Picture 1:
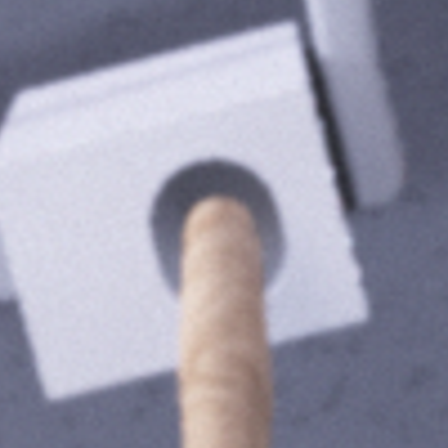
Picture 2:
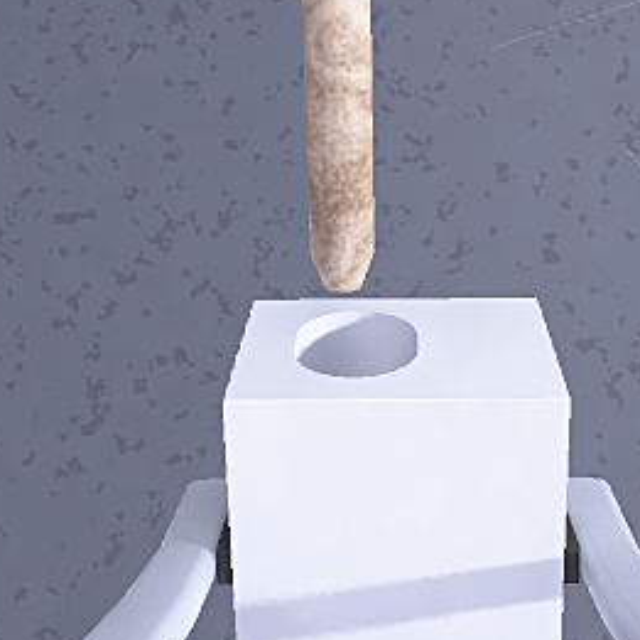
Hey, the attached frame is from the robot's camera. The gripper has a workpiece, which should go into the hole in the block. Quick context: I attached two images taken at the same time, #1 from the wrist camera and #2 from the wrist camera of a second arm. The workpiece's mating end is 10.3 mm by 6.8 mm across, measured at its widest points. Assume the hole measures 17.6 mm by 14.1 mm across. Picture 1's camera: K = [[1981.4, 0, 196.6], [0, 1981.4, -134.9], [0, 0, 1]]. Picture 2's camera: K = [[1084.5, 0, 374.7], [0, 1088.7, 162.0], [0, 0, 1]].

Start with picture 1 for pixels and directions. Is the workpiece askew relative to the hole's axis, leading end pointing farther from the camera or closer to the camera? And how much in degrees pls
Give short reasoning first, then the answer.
If it were straight, the workpiece would be seen about 16° from end-on
It's seen about 15° from end-on
Its rear end leans 16 - 15 = 1° closer to the camera, so its leading end points farther from the camera
Answer: farther, 1°
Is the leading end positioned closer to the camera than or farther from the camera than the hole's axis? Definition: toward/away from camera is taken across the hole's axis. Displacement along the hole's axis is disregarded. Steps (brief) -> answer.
Picture 1: leading end at (225, 237), hole at (218, 237)
Picture 2: leading end at (343, 281), hole at (356, 342)
Let g be the gap along the axis, d the offset away from picture 1's camera, and s the offset to the right in picture 1
s ≈ 0.7 mm
In picture 1 it looks 0.0 mm out along the axis: 0.27 g + 0.96 d - 0.01 s = 0.0
In picture 2 it looks 6.7 mm out along the axis: 0.91 g + 0.41 d + 0.12 s = 6.7
Solving: g = 8.3 mm, d = -2.3 mm
Answer: closer
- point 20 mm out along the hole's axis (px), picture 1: (218, 294)
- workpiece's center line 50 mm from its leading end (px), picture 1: (226, 413)
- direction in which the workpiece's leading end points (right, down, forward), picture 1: [0.01, -0.08, 1.00]
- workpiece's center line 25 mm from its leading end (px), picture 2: (338, 57)
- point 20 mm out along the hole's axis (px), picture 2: (353, 174)
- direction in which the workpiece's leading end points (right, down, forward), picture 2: [0.01, 0.96, 0.28]
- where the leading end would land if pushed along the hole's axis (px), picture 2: (345, 350)
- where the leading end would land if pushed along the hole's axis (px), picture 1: (224, 216)
